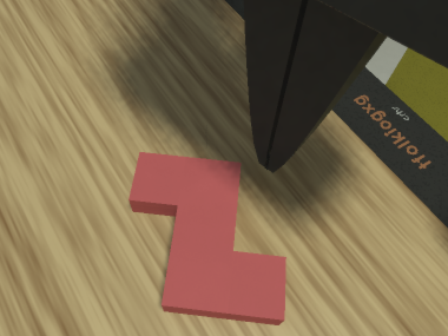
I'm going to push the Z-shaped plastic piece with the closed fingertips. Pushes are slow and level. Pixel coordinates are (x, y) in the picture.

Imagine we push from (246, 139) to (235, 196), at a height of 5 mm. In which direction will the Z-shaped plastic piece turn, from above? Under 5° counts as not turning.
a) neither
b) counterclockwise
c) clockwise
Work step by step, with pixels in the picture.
In the picture, it goes mostly down.
The center of mass is at (204, 232).
The push's line passes right of the center of mass.
Pushing down, right of the center of mass, turns it clockwise.
Answer: c
